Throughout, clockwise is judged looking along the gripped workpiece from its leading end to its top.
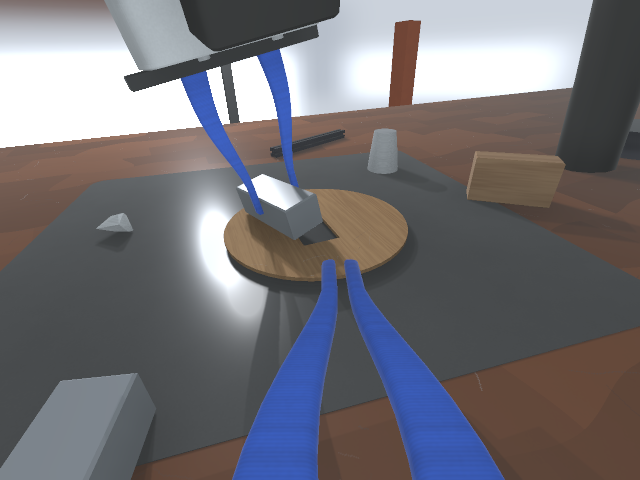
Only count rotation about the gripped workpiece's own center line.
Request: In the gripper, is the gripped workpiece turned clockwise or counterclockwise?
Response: Clockwise
